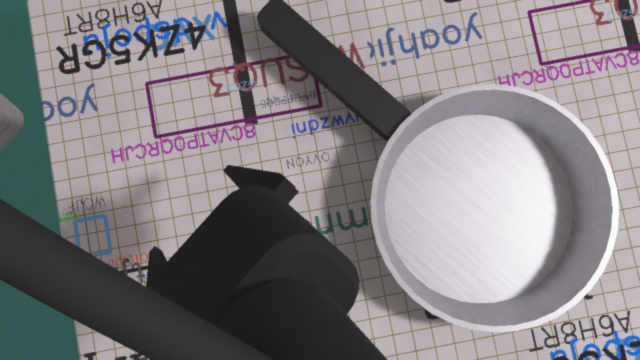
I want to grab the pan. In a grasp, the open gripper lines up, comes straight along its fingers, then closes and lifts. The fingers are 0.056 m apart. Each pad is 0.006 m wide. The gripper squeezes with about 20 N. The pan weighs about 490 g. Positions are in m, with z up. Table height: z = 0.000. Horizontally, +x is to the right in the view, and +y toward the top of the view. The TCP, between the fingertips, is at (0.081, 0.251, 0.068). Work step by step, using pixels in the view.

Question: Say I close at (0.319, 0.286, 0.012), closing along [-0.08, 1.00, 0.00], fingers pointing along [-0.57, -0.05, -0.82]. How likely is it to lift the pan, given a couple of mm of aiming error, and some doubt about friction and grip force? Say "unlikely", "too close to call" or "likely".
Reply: Open fingertips: (562, 119) and (572, 202)
Their height above the table: 0.012 m
Way in: a finger hits the pan at (616, 203).
Answer: unlikely
